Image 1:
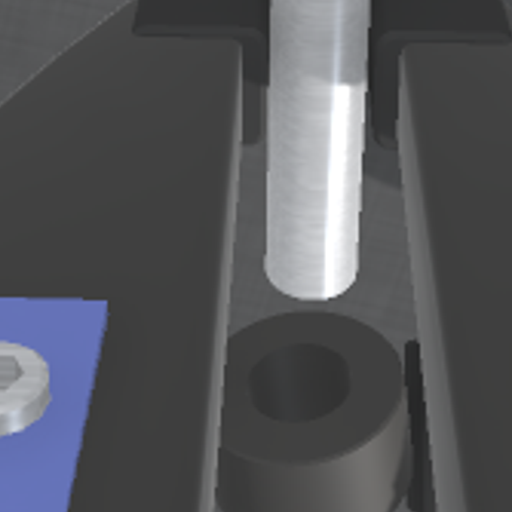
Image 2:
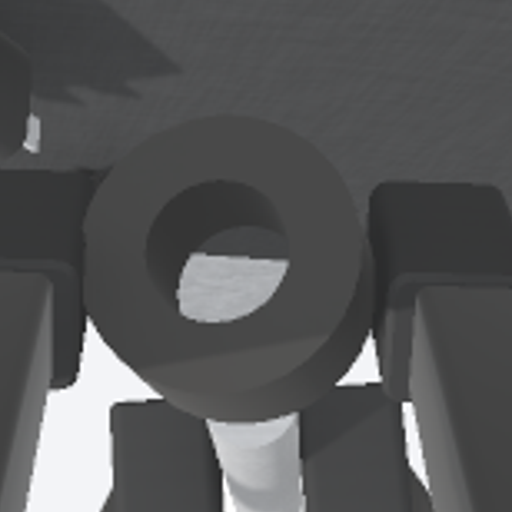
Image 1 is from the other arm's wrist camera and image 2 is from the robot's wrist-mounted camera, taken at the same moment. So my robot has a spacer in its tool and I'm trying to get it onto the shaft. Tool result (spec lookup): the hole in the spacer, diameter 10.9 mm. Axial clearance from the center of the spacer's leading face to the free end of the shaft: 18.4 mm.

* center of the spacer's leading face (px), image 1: [299, 381]
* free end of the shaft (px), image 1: [310, 268]
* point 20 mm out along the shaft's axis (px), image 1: [305, 429]
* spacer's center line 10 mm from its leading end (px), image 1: [310, 454]
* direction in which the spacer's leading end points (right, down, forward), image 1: [-0.13, -0.90, -0.42]
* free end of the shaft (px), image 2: [249, 399]
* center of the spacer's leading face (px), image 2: [244, 291]
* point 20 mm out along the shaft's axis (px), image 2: [239, 345]
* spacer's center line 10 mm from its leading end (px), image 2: [220, 255]
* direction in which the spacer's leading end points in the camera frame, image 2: [0.23, 0.39, 0.89]
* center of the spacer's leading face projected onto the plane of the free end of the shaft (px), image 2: [252, 346]
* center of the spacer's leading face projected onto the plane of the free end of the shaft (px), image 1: [303, 235]
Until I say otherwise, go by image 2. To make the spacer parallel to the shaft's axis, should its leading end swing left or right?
left
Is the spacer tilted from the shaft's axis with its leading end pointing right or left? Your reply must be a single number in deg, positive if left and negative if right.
-8
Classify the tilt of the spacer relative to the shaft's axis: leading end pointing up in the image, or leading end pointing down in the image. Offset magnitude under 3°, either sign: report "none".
none
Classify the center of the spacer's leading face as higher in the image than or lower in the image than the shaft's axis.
higher
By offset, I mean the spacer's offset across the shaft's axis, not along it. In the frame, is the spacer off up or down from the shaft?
up
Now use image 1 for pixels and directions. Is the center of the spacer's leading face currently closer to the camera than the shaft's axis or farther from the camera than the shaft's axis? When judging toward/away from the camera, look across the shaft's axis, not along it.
farther
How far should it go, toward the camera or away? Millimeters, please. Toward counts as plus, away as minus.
+4.8 mm
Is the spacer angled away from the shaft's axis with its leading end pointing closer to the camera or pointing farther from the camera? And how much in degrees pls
closer, 1°
